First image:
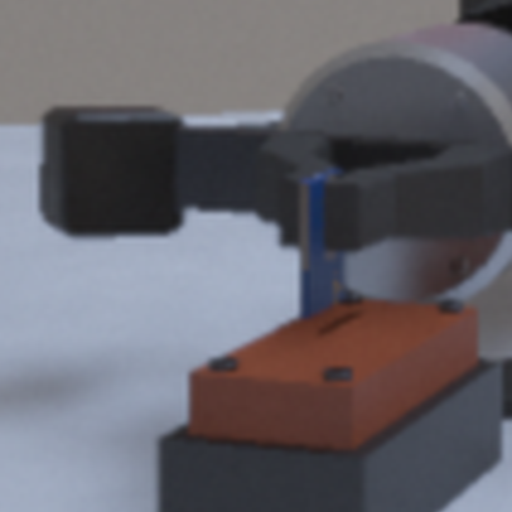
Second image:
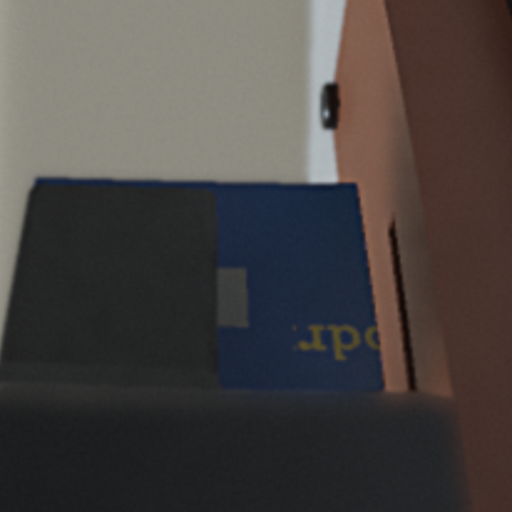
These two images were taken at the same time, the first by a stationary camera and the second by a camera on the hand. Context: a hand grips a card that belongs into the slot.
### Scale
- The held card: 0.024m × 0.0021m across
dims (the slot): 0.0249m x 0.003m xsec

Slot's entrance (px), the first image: (338, 323)
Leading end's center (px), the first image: (322, 308)
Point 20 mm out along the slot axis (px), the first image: (339, 240)
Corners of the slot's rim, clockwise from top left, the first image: (311, 333), (352, 311), (364, 312), (323, 334)
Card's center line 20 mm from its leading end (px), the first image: (322, 225)
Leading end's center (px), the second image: (370, 285)
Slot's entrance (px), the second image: (404, 324)
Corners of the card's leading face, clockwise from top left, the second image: (358, 182), (386, 390), (382, 403), (355, 197)
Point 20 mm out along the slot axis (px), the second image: (190, 322)
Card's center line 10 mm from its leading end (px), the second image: (262, 285)
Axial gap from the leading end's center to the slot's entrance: 4 mm
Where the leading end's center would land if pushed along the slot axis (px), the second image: (408, 285)
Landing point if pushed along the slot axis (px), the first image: (322, 323)
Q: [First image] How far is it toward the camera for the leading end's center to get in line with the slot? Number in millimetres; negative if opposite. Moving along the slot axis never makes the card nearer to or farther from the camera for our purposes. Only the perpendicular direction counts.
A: -1
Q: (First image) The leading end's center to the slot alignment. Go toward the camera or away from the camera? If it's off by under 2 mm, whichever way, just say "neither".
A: neither
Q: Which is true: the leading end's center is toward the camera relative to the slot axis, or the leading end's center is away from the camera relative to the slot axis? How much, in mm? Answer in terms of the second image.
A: Toward, 2 mm
